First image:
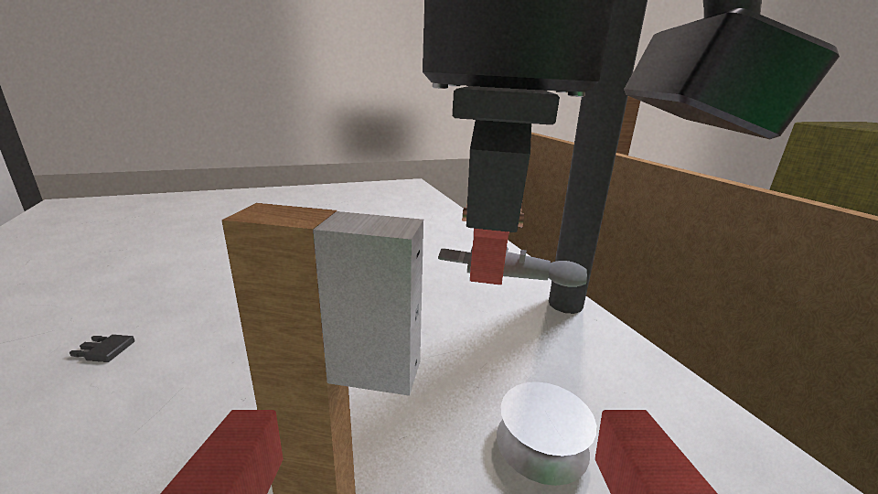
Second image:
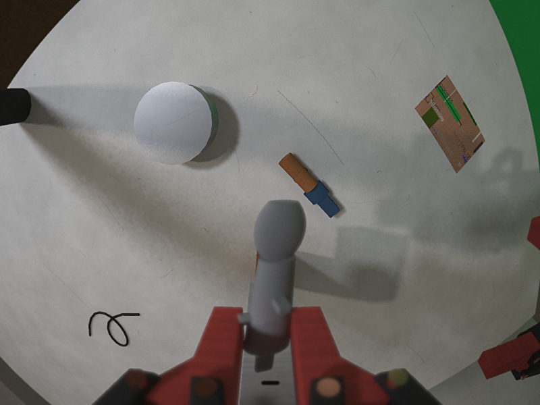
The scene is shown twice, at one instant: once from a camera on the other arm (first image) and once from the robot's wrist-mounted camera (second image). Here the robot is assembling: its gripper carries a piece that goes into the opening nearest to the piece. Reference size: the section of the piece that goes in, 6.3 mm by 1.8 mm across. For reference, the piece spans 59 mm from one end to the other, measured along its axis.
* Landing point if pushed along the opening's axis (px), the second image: (263, 383)
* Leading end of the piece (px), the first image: (439, 253)
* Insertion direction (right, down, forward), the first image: [-0.99, -0.10, 0.13]
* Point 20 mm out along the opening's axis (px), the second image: (270, 348)
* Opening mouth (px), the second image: (270, 382)
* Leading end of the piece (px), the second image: (263, 369)
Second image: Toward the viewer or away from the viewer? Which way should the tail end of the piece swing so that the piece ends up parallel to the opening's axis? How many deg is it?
1° toward
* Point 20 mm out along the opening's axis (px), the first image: (465, 259)
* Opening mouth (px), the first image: (418, 254)
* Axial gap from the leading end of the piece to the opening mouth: 8.7 mm
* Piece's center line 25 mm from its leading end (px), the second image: (270, 316)
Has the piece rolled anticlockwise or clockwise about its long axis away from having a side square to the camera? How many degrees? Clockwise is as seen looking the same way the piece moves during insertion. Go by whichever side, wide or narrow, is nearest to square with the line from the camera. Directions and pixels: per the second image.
25° anticlockwise
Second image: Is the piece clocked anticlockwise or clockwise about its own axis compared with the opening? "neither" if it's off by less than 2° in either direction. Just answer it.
Anticlockwise
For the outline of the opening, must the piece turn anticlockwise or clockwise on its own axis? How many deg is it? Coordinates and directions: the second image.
20° clockwise
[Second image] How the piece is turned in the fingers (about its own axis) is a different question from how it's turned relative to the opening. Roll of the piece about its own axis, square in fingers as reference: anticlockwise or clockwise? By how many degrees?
20° anticlockwise
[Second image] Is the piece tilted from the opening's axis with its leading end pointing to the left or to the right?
Left
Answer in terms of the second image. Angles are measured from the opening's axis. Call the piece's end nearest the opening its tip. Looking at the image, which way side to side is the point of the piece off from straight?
Left
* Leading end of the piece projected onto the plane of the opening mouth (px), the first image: (419, 251)
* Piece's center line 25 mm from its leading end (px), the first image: (499, 262)
